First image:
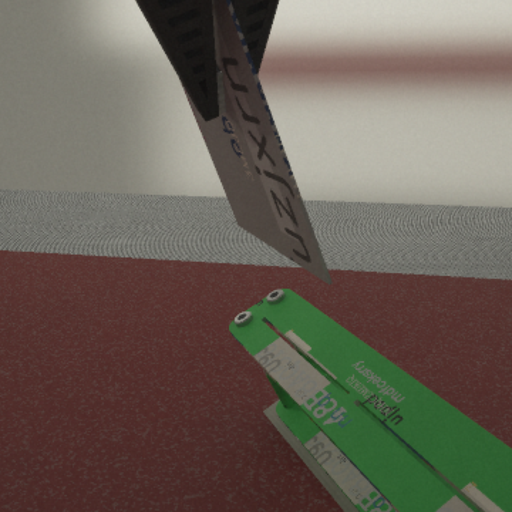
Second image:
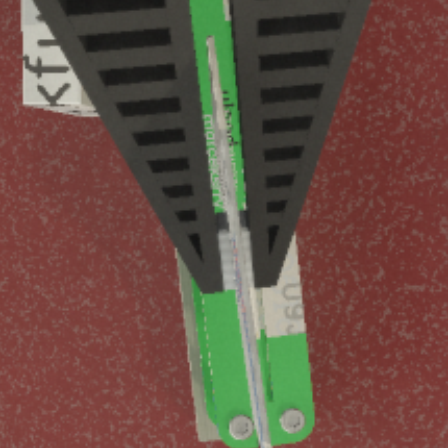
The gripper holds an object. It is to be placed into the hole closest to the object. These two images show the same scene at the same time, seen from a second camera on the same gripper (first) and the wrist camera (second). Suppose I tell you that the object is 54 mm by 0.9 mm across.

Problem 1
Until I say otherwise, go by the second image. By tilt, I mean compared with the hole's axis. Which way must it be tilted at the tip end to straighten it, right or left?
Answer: left

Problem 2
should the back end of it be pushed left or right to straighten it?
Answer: right

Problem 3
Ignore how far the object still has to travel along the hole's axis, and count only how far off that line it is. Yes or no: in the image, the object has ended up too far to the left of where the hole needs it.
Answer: Yes

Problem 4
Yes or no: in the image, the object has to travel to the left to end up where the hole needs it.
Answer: No

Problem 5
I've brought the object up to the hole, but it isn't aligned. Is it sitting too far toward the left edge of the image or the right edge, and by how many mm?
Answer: The left edge, 8 mm

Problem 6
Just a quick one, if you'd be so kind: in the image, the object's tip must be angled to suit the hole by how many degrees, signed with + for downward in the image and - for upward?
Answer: -3°

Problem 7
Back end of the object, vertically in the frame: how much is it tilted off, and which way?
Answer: 3°, up

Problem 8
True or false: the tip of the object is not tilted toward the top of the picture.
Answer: True
